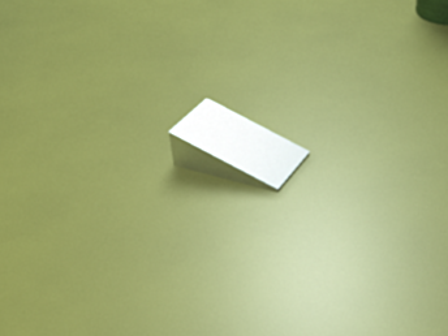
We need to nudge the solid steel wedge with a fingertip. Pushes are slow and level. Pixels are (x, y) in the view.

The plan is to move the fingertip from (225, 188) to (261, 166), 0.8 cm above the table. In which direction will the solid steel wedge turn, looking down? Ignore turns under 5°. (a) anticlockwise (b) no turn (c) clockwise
a
